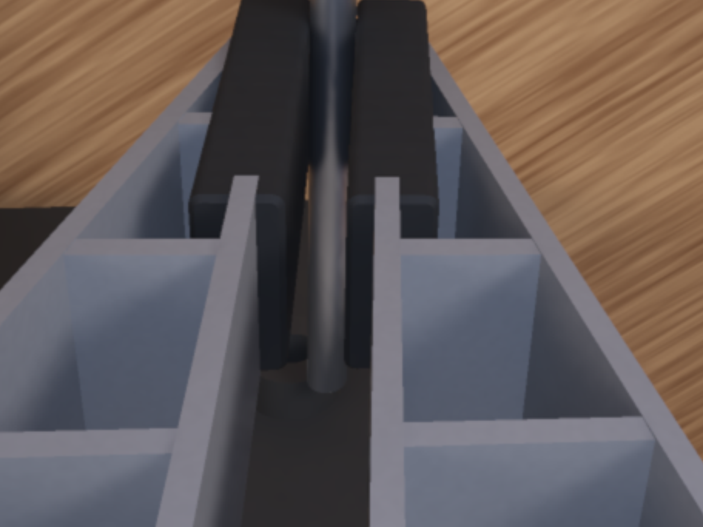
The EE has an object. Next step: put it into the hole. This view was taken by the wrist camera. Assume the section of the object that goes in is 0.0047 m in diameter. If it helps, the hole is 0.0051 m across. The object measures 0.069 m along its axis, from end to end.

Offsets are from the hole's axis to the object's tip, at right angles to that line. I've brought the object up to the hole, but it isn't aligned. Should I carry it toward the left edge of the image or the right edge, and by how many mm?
The left edge, 3.9 mm
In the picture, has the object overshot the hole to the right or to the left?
It has overshot to the right.
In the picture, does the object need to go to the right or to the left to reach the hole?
It needs to go to the left.
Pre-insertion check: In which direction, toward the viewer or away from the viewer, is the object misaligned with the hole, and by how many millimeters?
Toward the viewer, 6.4 mm
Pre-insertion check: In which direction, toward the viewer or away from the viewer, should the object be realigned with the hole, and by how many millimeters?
Away from the viewer, 6.4 mm
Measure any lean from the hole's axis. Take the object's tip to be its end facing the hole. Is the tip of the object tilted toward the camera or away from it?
toward
